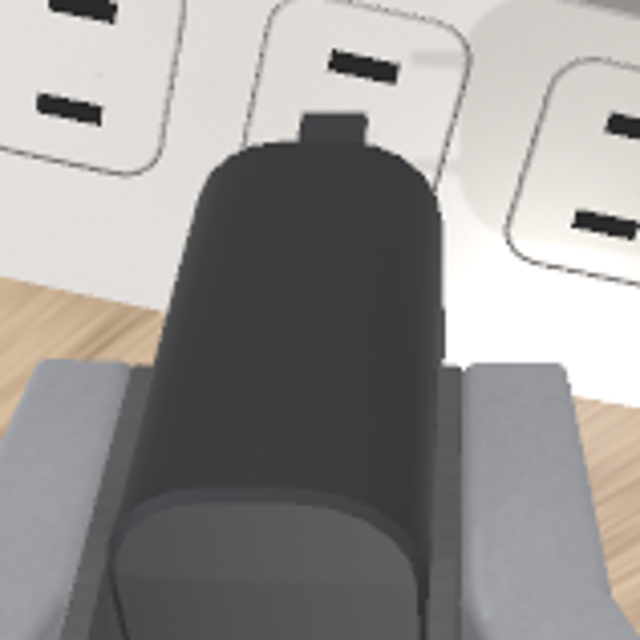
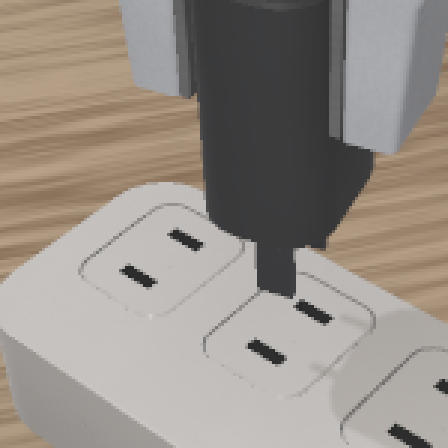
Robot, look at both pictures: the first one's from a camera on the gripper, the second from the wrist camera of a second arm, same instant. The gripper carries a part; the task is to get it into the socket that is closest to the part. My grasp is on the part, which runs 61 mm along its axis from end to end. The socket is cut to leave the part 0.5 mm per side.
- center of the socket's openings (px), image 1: (351, 118)
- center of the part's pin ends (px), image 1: (338, 172)
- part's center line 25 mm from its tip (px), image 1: (316, 328)
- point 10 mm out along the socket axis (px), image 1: (344, 168)
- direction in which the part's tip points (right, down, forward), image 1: [0.01, -0.55, 0.84]
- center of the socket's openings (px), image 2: (289, 332)
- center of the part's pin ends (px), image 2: (292, 268)
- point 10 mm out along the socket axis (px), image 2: (289, 290)
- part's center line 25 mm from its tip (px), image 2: (290, 150)
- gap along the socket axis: 13.6 mm
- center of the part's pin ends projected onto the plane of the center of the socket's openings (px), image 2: (293, 325)
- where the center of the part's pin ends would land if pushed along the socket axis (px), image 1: (348, 103)
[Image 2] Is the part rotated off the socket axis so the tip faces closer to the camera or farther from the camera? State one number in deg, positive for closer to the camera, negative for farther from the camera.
0
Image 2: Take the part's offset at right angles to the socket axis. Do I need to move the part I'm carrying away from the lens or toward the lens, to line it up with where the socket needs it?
I need to move it toward the lens.
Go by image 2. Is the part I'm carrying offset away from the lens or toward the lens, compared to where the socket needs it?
It's offset away from the lens.
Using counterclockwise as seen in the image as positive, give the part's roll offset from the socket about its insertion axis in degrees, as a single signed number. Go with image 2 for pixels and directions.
15
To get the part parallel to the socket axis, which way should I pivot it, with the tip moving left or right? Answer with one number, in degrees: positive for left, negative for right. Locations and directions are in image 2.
0
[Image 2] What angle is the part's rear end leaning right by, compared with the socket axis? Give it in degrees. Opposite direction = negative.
0
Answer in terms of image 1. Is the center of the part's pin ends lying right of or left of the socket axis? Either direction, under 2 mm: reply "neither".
neither
